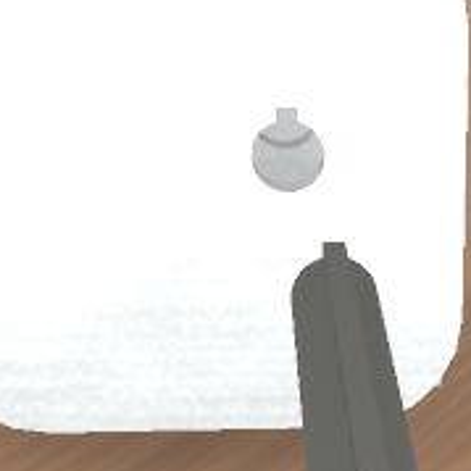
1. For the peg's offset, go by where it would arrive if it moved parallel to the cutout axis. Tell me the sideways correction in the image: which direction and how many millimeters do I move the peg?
Left, 3 mm

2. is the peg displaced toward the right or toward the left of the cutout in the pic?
toward the right

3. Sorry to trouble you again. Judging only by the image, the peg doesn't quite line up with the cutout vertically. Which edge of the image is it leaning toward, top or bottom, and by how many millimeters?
Bottom, 2 mm

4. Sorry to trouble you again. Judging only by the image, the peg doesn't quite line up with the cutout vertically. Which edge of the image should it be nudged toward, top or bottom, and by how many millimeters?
Top, 2 mm
